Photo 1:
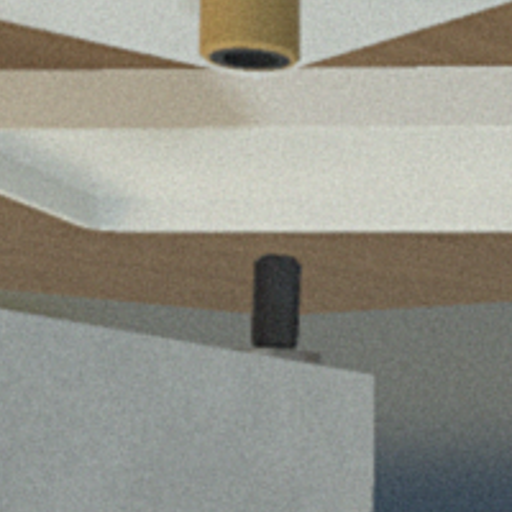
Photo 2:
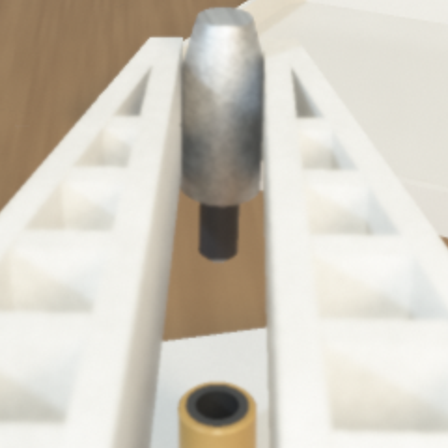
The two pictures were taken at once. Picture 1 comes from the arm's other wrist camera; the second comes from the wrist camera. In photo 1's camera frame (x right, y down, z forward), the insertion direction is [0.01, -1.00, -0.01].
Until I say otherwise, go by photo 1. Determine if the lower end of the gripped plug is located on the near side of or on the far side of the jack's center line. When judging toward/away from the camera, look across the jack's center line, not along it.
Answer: Far side
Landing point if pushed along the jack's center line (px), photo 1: [279, 70]
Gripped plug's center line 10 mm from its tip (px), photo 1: [274, 342]
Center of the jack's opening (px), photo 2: [217, 405]
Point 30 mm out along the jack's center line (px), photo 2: [216, 219]
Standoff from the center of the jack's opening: 21.5 mm
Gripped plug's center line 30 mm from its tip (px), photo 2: [224, 54]
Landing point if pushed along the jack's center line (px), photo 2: [218, 382]
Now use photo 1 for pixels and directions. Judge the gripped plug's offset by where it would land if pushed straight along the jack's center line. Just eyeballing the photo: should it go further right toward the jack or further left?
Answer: It should go further left.
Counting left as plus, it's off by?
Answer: -3.3 mm
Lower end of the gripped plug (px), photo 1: [278, 256]
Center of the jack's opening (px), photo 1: [250, 59]
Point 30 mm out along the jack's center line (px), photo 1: [248, 326]
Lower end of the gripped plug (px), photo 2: [218, 254]
